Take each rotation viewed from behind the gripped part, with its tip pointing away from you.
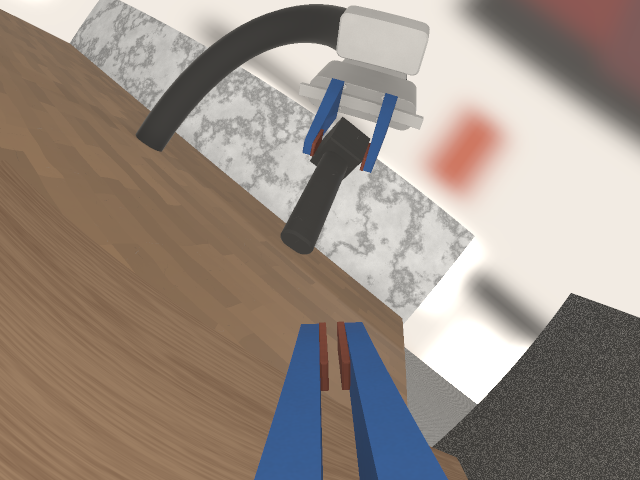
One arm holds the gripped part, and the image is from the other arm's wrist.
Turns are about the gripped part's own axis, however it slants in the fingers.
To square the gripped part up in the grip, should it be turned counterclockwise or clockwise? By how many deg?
clockwise, 25 degrees
